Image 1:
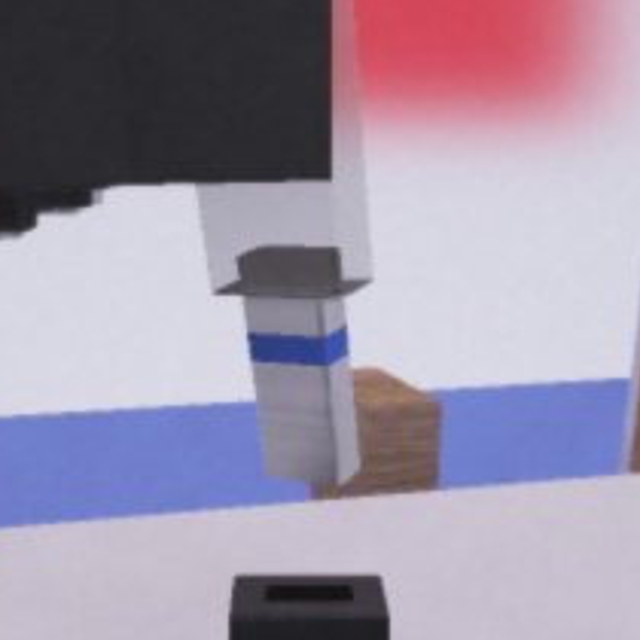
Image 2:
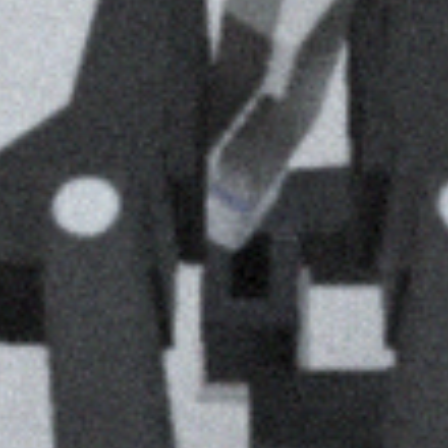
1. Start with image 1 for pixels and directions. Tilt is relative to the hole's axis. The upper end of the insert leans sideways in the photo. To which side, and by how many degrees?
Left, 6°

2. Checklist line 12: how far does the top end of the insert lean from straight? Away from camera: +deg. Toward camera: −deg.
-7°

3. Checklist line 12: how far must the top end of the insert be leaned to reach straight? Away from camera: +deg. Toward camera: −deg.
7°

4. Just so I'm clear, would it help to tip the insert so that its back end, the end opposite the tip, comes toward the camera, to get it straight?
No

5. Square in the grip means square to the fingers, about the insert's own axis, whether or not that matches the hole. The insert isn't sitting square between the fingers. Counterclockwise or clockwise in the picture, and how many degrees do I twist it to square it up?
Counterclockwise, 32°

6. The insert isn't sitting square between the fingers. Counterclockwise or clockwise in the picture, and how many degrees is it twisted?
Clockwise, 32°

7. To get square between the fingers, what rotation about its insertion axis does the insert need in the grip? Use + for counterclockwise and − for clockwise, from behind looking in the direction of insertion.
32°

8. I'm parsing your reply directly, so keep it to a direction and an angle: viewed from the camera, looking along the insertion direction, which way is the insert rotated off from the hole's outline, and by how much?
clockwise 32°

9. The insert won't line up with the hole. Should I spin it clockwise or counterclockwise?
Spin it 32° counterclockwise.

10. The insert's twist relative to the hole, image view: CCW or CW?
CW

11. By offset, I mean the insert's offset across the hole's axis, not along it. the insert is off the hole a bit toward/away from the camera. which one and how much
away, 0.9 mm
